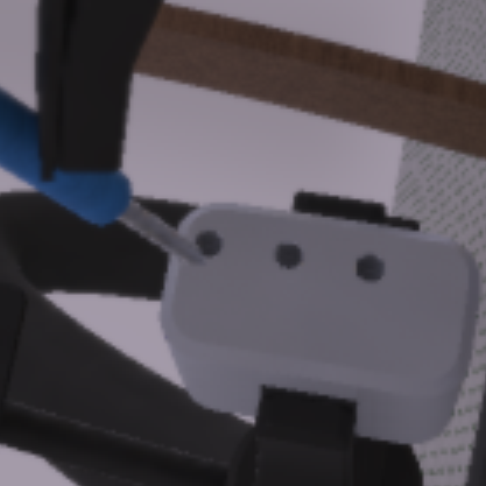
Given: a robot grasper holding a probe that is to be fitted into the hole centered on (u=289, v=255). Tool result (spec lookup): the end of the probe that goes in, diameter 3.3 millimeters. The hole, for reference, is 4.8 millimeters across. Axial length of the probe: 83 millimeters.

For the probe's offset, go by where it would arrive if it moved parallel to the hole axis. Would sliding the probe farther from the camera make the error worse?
No
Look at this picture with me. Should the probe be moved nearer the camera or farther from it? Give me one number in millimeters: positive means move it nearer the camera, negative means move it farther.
-10.5 mm
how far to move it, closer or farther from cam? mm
farther, 10.5 mm
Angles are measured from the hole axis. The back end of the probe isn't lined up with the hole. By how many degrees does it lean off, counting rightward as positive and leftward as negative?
-19°
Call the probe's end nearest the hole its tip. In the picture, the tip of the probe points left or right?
right
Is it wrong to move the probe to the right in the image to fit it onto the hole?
No
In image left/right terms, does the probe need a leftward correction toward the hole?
No
